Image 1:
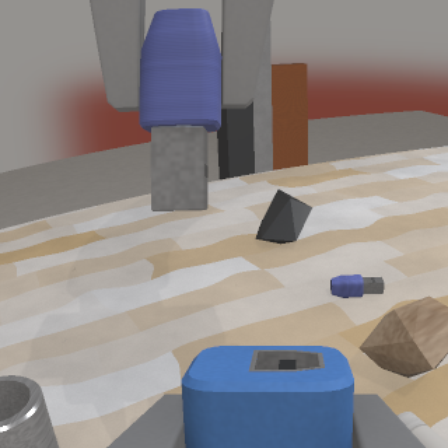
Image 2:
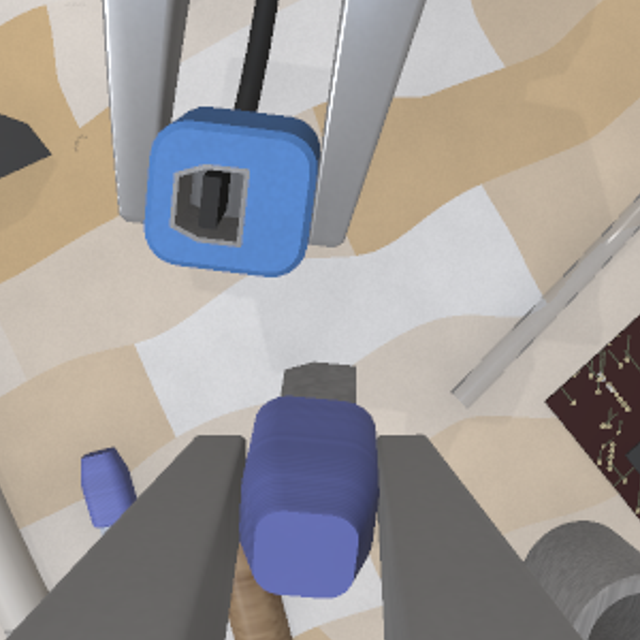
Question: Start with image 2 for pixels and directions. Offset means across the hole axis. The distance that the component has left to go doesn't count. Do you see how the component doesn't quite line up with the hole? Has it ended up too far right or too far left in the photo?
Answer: It's ended up too far right.

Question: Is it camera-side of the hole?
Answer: No.

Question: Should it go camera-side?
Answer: Yes.
